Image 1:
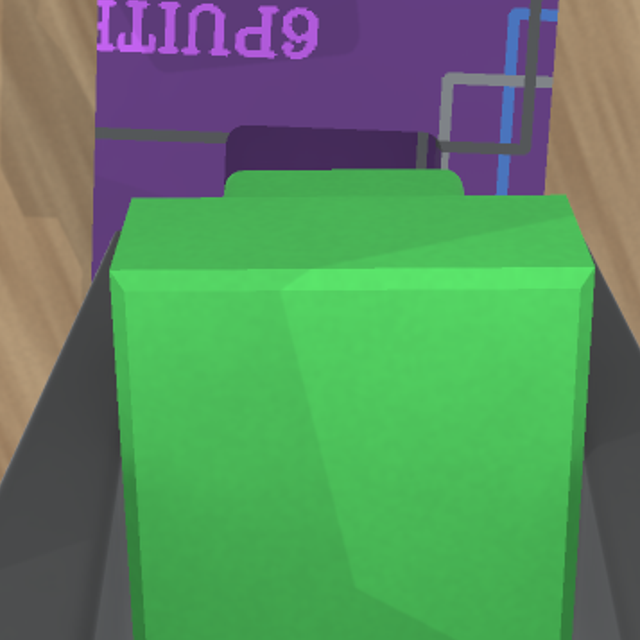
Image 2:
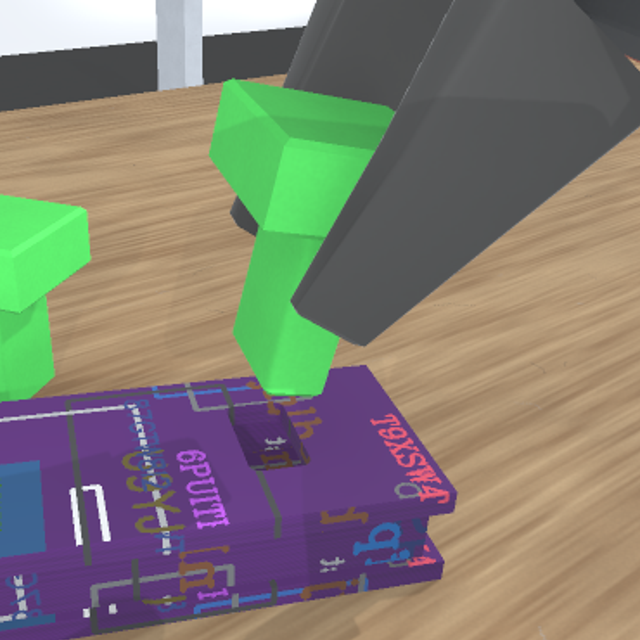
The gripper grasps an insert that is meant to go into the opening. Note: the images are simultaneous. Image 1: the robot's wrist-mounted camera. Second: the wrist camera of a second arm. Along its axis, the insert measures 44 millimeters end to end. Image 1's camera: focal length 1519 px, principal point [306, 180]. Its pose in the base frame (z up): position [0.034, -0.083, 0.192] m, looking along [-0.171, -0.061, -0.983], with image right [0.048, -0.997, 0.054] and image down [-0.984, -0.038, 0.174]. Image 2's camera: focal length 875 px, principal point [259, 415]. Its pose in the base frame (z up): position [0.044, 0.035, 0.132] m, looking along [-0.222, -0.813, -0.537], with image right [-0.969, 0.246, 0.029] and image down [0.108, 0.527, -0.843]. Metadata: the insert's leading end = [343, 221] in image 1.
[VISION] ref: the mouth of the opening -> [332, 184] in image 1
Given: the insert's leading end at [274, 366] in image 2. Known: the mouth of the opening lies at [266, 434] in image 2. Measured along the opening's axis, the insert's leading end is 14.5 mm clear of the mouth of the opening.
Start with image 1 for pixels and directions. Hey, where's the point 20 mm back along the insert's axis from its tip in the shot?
[346, 318]

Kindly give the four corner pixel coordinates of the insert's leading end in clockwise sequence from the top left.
[238, 178], [448, 176], [446, 263], [241, 265]

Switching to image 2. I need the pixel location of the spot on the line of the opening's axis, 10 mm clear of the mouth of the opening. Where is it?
[268, 388]

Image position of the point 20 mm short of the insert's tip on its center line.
[303, 264]

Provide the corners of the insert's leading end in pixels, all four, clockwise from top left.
[236, 338], [279, 340], [314, 396], [268, 395]

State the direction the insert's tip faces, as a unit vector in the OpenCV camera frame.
[-0.23, 0.82, 0.53]

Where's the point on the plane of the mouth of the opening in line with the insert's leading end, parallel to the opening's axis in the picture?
[271, 433]

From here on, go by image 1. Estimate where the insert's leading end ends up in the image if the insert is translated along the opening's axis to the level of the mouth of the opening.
[332, 192]

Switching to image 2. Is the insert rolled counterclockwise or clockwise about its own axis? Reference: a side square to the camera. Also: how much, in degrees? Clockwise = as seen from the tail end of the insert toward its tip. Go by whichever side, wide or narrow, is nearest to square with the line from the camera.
26° counterclockwise

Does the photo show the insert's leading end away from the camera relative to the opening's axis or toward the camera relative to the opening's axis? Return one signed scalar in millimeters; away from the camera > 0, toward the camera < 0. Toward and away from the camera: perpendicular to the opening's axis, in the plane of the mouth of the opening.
0

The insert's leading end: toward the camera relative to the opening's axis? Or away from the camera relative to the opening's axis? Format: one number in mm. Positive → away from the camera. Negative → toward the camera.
0

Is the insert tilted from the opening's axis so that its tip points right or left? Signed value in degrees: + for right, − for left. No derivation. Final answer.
-12

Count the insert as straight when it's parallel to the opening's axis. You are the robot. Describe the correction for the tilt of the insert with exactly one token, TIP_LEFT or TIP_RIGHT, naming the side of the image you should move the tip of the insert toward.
TIP_RIGHT

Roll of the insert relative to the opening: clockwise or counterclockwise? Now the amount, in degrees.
4° counterclockwise

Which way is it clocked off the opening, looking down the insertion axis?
Counterclockwise
